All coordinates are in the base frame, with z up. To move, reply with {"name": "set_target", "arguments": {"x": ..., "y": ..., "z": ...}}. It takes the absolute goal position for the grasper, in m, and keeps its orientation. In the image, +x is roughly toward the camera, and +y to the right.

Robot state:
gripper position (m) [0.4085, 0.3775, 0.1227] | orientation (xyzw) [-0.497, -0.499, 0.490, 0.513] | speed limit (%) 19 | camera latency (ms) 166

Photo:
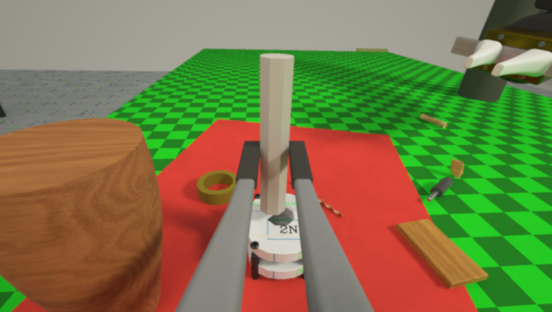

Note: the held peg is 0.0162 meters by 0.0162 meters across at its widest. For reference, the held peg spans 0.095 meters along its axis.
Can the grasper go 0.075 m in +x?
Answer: {"name": "set_target", "arguments": {"x": 0.4835, "y": 0.3775, "z": 0.1227}}
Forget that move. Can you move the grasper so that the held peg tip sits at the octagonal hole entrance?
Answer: {"name": "set_target", "arguments": {"x": 0.4070, "y": 0.3830, "z": 0.1138}}
